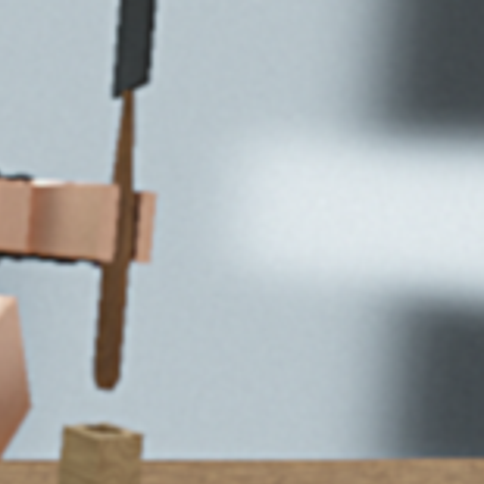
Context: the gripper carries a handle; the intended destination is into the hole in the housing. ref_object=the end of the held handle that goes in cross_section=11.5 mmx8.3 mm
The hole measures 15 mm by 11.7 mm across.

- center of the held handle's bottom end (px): x=105, y=389
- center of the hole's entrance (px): x=103, y=429
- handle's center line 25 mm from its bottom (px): x=111, y=311
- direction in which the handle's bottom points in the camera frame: [-0.08, 1.00, 0.02]
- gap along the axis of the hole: 12.9 mm
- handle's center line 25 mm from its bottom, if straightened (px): x=112, y=311
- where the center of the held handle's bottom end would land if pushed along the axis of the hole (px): x=101, y=430
